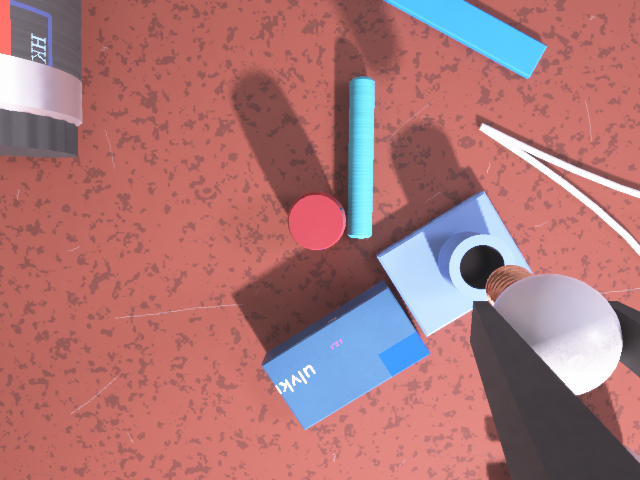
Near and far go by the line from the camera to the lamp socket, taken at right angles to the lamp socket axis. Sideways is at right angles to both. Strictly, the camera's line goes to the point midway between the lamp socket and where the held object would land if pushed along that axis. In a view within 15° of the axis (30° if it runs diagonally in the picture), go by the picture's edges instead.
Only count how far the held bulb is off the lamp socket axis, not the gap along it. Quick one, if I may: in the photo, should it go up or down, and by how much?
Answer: Up, 2.4 mm

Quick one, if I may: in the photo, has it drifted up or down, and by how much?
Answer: Down, 2.4 mm

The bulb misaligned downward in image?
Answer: Yes

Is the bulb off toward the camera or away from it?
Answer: away

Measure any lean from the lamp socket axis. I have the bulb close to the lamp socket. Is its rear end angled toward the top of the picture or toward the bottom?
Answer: Bottom

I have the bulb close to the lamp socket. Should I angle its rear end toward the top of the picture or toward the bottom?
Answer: Top

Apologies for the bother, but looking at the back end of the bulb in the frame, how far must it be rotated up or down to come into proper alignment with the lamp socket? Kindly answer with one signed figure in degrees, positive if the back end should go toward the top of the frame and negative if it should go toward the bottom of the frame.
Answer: +10°
